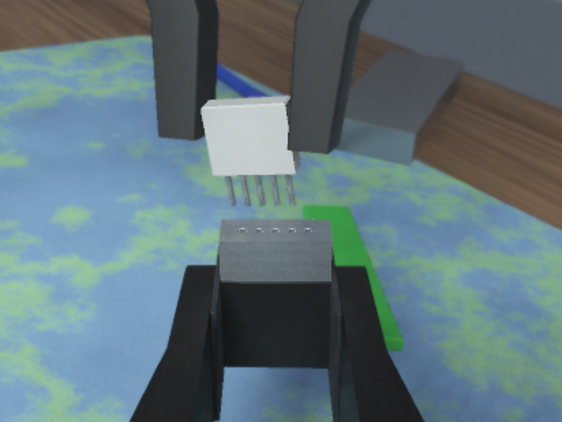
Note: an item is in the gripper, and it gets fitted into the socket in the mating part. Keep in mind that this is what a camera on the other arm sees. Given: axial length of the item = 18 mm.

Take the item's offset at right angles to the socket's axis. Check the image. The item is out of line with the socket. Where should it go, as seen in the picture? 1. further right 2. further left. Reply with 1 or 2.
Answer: 1

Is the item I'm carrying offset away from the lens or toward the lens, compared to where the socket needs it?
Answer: It's offset away from the lens.

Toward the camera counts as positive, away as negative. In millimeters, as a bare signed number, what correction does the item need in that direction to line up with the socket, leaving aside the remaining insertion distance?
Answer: 7

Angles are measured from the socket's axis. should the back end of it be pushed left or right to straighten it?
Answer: right

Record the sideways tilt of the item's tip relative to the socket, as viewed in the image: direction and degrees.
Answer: Right, 8.0°

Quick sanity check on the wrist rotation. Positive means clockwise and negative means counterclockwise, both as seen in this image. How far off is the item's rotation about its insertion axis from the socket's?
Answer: 14.9°

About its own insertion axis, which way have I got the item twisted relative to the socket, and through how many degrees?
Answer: Clockwise, through 14.9 degrees.

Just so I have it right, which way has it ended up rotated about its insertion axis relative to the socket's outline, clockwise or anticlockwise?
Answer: Clockwise
